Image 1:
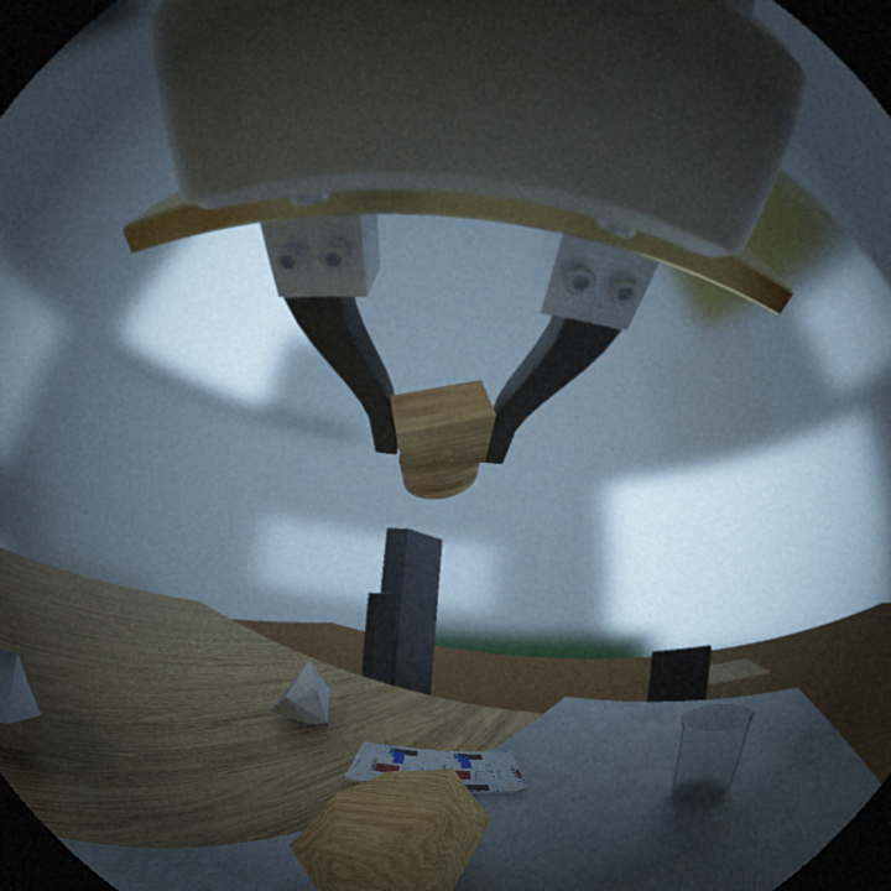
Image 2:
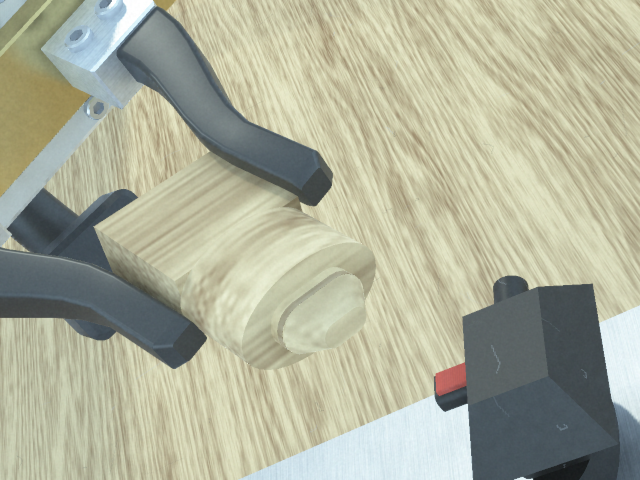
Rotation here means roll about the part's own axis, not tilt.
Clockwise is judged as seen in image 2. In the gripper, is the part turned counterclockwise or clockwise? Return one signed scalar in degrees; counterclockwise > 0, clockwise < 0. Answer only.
-18
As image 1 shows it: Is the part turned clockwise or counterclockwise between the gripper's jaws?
counterclockwise
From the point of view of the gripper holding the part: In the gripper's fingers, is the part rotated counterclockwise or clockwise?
counterclockwise
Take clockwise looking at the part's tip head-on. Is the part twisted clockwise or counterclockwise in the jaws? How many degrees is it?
clockwise, 18°
